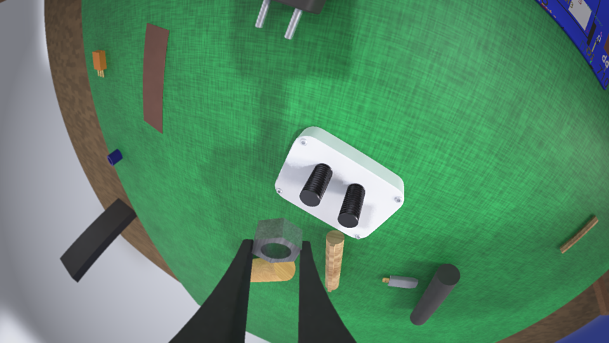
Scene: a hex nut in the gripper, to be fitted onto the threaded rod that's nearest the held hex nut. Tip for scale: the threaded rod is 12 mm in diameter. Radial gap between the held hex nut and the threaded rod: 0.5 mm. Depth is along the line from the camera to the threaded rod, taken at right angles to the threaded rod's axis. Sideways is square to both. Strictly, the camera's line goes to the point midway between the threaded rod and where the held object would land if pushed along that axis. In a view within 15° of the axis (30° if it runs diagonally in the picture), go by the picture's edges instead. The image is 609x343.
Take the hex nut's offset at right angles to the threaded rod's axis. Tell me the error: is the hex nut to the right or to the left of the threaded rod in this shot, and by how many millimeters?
To the left, 5.8 millimeters

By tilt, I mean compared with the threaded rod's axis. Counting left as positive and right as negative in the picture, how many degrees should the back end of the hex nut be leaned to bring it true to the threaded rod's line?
19°

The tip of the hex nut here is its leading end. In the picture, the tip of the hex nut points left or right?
left
